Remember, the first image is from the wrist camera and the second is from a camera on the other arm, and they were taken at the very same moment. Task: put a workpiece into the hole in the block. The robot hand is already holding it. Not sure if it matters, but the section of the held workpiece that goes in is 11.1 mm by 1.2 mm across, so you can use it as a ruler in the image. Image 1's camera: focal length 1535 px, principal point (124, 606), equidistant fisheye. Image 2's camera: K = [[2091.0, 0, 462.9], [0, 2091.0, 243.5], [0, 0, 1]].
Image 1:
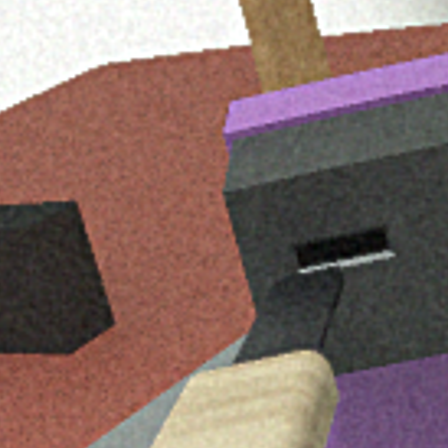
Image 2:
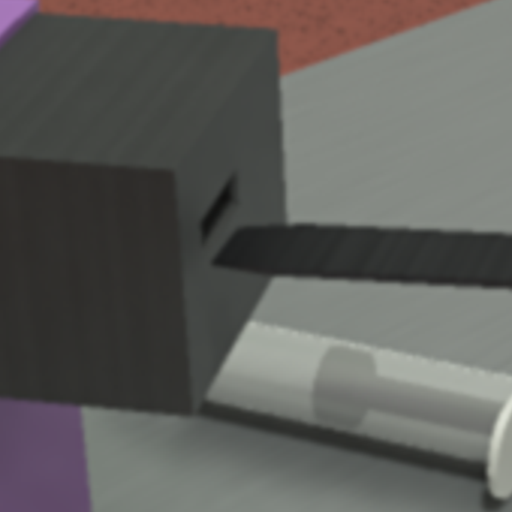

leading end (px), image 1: (312, 272)
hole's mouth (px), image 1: (342, 250)
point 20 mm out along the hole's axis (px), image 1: (344, 295)
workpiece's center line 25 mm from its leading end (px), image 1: (292, 320)
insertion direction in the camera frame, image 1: [0.12, -0.52, 0.85]
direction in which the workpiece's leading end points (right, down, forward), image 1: [0.22, -0.46, 0.86]
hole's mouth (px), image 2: (220, 213)
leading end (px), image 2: (225, 246)
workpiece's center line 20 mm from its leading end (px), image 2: (384, 254)
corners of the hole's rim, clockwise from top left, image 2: (235, 175), (237, 202), (204, 253), (202, 224)
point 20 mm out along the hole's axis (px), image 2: (382, 226)
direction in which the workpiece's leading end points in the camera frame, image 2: [-0.96, -0.05, 0.28]
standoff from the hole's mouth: 1.9 mm
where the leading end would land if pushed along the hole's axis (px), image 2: (209, 244)
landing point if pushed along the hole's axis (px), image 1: (312, 268)

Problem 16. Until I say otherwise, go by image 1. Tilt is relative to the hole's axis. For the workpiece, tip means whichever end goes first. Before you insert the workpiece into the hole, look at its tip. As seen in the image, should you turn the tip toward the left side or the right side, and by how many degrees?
The left side, 6 degrees

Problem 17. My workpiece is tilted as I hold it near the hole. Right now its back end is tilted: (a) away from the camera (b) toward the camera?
b

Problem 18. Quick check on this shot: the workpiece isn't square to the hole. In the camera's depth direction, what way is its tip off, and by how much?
Away from the camera, 4°

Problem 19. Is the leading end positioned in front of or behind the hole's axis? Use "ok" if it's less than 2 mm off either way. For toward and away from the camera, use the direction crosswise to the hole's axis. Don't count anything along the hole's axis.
behind

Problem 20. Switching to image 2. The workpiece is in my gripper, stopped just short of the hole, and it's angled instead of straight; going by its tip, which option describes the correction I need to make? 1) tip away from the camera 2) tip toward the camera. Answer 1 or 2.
2
